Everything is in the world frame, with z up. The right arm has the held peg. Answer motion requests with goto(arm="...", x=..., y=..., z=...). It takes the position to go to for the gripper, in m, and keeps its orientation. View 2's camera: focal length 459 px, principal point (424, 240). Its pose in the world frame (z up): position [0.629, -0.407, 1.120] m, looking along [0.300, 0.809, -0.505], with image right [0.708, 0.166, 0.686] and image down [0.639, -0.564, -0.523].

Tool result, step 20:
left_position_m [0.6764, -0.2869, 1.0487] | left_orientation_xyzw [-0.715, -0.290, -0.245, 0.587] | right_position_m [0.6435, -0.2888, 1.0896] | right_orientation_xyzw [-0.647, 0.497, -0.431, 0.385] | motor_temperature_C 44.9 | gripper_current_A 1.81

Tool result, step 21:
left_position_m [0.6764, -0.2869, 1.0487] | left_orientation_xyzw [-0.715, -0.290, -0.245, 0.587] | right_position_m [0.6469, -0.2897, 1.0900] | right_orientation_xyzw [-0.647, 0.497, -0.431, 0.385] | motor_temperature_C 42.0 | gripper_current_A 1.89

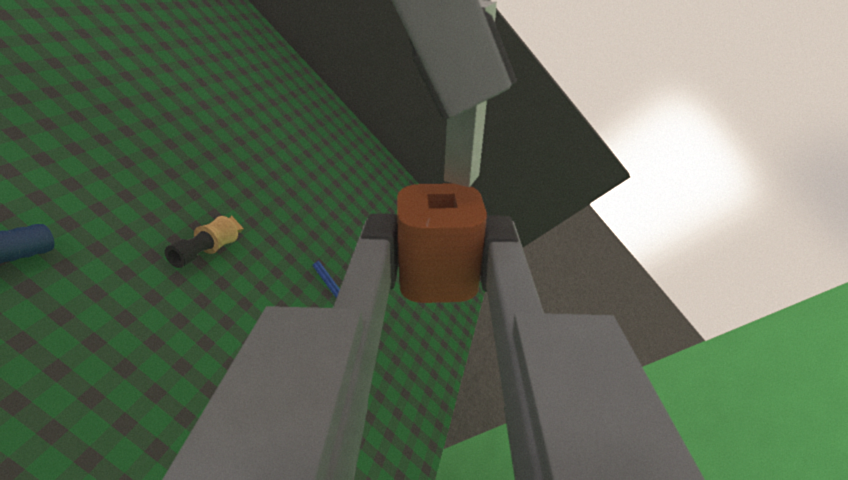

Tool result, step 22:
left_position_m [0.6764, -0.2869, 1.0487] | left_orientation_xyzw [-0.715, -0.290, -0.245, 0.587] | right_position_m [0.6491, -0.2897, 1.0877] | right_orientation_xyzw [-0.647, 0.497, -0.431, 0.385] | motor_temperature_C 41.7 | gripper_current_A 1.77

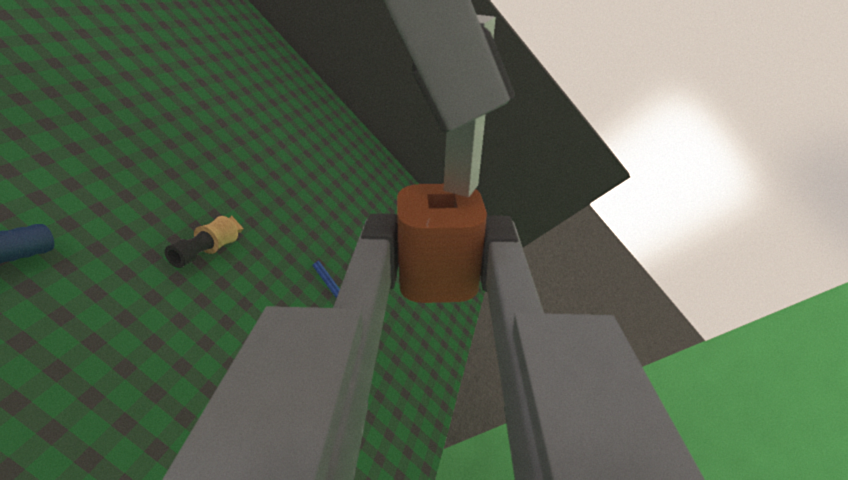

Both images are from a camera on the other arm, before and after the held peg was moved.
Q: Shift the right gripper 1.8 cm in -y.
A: goto(arm="right", x=0.6491, y=-0.3077, z=1.0877)
